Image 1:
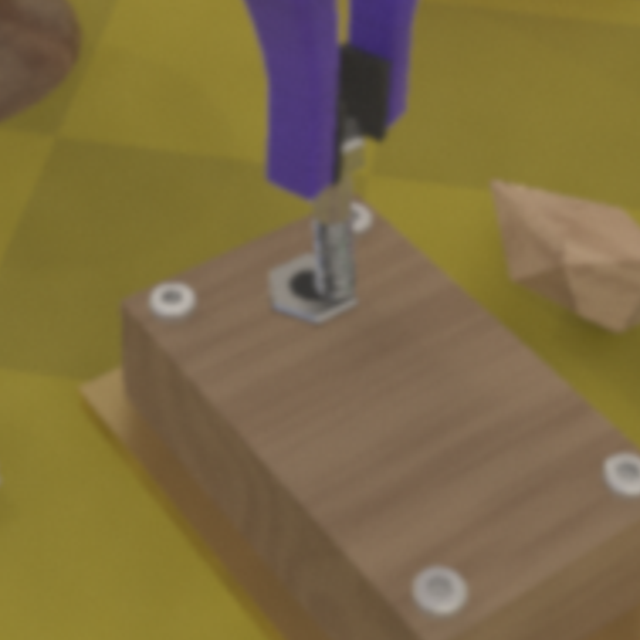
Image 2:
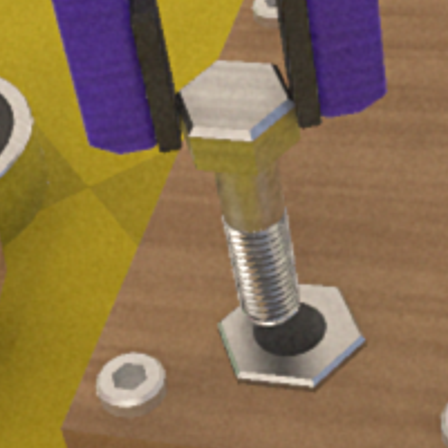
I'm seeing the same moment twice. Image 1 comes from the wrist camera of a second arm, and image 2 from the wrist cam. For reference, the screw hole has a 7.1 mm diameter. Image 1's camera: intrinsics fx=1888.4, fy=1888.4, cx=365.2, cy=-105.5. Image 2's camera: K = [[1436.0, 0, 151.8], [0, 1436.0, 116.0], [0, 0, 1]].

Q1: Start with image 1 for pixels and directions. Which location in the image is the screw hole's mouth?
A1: (312, 285)
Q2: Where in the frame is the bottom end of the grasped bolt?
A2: (336, 286)
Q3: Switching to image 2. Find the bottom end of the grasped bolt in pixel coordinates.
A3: (270, 303)
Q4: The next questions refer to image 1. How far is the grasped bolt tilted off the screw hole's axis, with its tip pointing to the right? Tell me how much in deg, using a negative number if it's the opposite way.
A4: 4
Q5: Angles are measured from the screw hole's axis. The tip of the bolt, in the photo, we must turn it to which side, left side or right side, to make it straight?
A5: left
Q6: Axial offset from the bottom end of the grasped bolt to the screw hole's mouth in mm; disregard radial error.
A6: 0 mm
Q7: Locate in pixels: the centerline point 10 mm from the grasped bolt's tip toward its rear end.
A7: (333, 233)
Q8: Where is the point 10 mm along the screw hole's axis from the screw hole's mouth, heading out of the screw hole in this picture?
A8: (314, 233)
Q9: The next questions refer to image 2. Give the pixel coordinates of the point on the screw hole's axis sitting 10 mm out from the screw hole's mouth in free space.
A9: (277, 253)
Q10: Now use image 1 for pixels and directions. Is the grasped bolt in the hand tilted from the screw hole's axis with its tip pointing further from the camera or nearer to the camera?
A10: Nearer
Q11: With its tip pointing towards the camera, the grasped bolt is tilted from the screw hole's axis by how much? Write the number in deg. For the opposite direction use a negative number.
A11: 3
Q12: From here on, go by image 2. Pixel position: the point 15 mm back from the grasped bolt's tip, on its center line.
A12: (251, 199)
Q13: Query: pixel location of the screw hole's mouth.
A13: (289, 328)
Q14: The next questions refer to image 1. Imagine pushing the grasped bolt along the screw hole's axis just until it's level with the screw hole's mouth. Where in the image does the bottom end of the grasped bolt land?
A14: (336, 288)
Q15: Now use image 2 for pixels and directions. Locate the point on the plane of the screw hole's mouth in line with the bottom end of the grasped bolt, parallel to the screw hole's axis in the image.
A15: (270, 306)
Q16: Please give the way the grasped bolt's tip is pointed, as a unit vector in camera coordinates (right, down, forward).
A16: [0.17, 0.72, 0.68]
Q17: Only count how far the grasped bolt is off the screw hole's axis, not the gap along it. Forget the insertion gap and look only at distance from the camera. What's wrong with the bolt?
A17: Too far from the camera.
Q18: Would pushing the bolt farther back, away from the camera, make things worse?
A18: Yes
